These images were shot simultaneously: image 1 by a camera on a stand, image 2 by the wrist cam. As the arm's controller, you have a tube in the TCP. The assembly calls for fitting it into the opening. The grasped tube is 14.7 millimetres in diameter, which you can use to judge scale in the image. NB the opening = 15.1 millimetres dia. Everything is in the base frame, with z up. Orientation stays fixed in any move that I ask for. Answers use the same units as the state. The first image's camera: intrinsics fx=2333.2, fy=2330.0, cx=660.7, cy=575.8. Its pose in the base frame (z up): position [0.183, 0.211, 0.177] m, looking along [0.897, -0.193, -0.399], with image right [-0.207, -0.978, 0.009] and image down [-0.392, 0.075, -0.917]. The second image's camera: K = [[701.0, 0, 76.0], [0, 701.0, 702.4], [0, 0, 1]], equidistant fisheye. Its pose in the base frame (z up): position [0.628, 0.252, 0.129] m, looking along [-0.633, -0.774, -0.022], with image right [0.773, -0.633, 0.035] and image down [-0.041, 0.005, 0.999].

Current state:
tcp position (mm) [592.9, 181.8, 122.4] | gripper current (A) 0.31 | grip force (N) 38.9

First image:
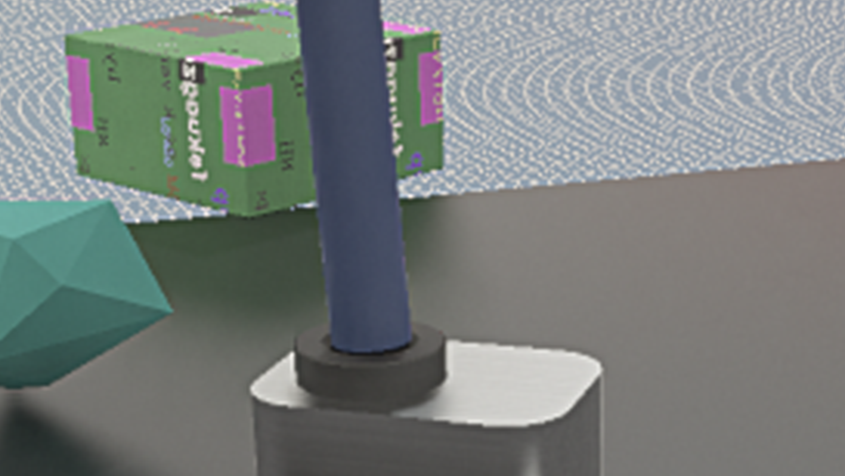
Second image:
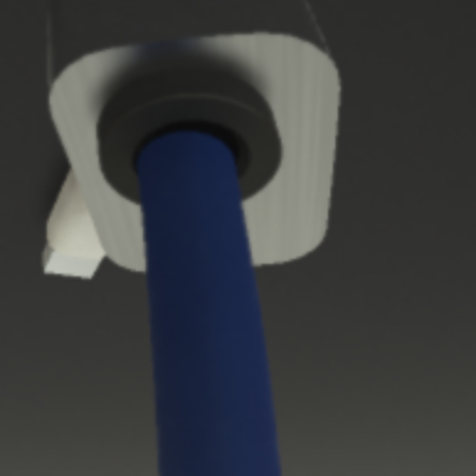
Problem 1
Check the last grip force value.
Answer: 38.9 N

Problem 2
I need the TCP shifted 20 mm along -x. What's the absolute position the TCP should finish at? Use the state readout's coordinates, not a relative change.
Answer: [572.9, 181.8, 122.4]
